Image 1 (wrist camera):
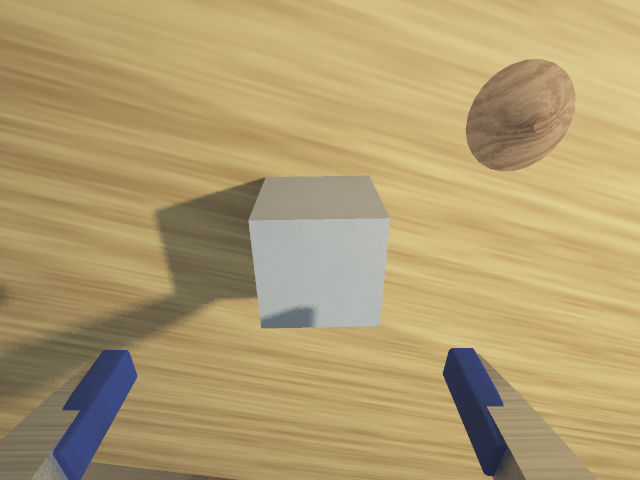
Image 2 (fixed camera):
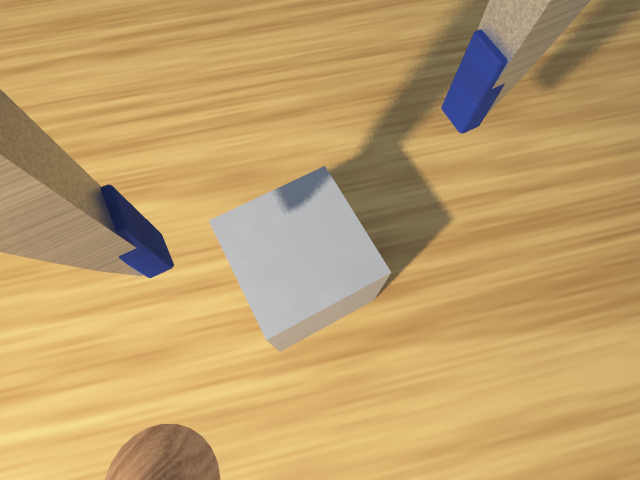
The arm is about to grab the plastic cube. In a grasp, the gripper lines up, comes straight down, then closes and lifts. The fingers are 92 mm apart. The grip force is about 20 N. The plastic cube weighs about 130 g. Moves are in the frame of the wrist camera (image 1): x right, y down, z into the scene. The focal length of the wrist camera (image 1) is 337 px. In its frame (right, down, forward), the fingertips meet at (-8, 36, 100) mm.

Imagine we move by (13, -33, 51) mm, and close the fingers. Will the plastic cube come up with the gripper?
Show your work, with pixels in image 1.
Open fingertips: (225, 247) and (430, 247)
Their height above the table: 34 mm
Way in: clear.
The fingers overlap it by 18 mm from their tips.
Width at the pads: 52 mm
Once gripped, the pads press on it head-on.
Weight: about 130 g
Center of mass: (319, 246), 4 mm horizontally from the middle of where it's gripped
The pads can hold that.
Answer: Yes

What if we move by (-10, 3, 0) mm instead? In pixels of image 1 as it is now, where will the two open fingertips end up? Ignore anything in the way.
(99, 373) and (411, 371)

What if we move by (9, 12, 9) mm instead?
(178, 391) and (463, 389)

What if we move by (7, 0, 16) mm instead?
(179, 346) and (446, 344)
